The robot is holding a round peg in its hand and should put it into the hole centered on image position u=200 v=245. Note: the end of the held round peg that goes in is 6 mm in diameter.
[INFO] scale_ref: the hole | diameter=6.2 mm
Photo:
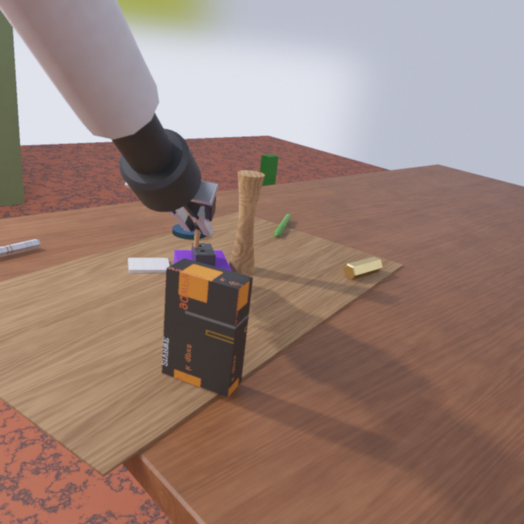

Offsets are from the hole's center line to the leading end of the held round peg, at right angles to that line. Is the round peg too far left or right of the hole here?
left

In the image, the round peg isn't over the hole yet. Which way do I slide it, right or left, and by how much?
Right, 5.4 mm
